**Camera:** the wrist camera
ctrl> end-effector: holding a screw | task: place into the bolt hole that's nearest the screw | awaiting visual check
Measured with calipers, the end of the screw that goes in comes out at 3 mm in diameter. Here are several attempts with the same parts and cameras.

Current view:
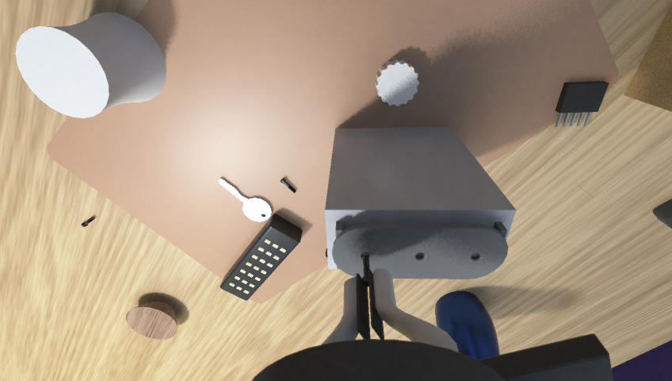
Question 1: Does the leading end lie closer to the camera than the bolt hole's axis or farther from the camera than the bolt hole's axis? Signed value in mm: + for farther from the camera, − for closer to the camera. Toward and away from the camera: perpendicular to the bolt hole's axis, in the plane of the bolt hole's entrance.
0
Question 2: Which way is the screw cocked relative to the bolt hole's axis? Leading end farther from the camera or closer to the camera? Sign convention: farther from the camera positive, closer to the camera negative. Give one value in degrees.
0
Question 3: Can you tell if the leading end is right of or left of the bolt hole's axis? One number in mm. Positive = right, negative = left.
0
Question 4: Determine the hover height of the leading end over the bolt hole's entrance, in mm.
1

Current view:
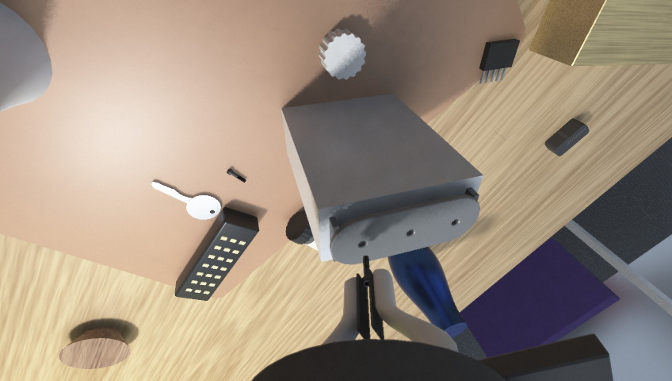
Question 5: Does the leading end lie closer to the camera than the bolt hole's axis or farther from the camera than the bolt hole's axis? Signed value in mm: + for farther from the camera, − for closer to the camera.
1
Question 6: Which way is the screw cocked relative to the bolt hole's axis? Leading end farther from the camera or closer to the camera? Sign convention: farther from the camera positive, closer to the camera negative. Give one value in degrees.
14
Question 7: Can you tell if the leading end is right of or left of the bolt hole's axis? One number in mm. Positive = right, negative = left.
-1
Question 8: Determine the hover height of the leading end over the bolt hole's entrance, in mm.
7

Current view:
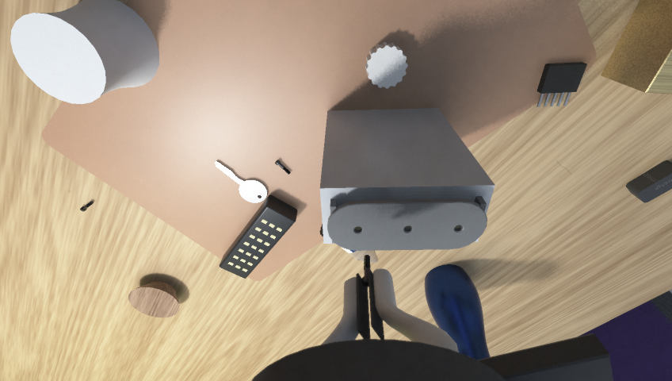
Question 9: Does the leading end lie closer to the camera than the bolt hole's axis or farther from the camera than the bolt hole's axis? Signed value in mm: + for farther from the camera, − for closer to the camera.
1
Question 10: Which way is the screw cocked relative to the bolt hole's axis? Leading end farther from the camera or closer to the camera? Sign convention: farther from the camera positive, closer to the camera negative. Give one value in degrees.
1
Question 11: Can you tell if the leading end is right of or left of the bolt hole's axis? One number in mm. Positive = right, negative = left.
3
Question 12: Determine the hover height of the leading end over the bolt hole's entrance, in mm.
18
